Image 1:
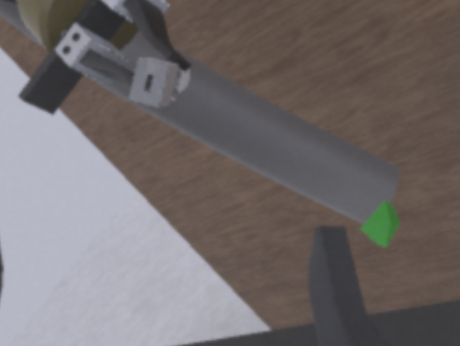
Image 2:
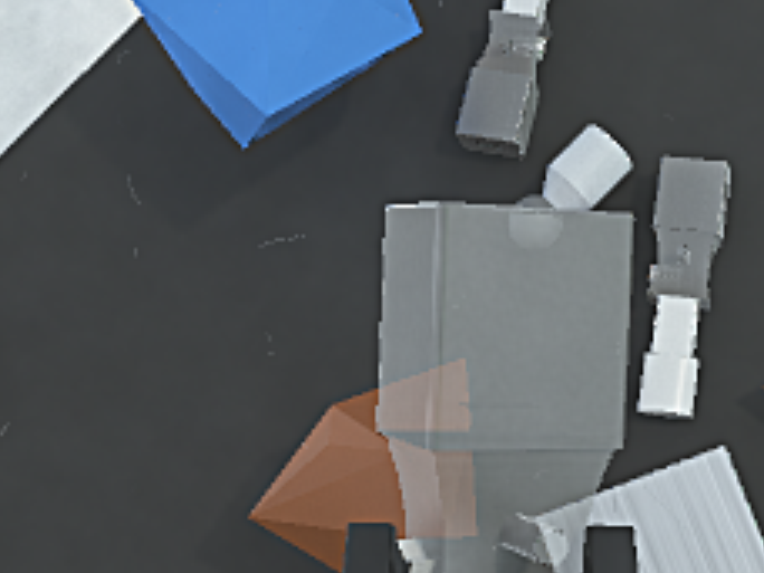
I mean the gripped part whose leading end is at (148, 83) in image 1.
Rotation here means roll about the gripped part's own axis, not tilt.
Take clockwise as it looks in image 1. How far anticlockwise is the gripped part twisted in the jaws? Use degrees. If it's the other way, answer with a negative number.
+24

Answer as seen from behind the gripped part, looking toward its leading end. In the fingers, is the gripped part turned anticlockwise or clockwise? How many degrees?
Clockwise, 24 degrees

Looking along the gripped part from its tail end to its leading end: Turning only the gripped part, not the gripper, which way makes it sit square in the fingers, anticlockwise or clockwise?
Anticlockwise

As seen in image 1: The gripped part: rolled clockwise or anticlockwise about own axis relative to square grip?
Anticlockwise
